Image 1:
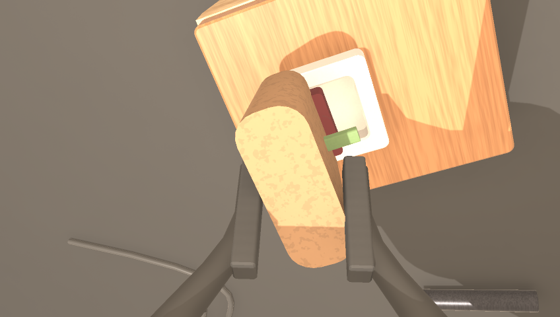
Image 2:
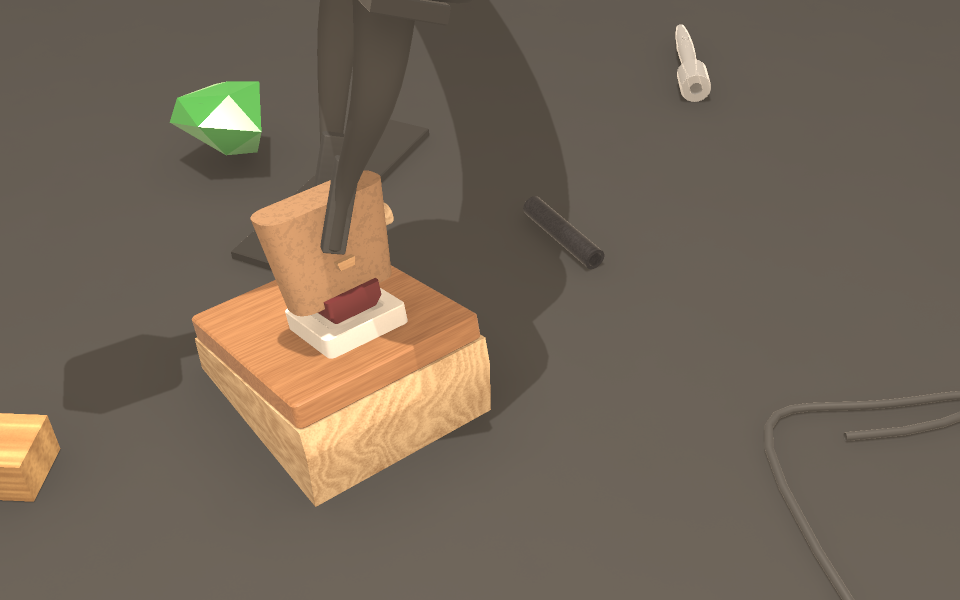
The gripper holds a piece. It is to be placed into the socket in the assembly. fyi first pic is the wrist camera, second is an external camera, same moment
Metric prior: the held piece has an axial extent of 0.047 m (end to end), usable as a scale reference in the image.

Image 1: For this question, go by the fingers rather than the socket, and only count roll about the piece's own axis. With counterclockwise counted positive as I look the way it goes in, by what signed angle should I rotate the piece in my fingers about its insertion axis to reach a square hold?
-21°
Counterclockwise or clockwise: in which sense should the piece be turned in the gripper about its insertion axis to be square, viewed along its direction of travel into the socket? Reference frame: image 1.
Clockwise
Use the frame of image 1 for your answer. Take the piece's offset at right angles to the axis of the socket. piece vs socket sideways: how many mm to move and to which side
9.6 mm, right
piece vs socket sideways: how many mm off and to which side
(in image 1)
9.6 mm, left
